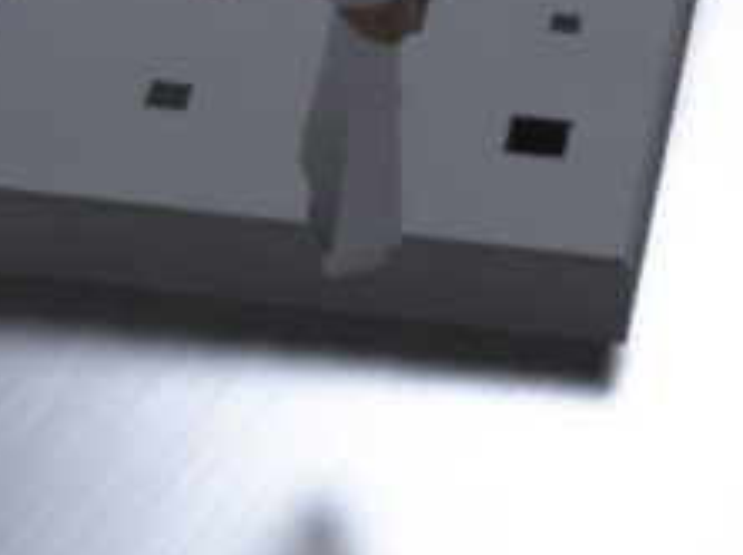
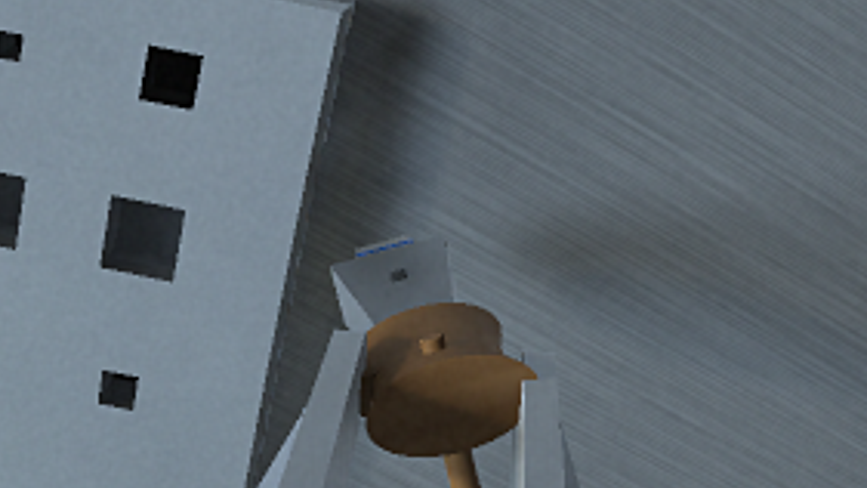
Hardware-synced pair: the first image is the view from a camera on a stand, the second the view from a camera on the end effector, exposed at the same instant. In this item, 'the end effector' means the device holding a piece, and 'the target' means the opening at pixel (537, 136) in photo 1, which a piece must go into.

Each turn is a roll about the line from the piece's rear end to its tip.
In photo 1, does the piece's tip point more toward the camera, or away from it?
away
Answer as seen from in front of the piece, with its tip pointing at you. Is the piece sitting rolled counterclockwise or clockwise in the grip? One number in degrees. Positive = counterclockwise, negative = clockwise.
-20
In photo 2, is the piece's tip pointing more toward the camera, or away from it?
away
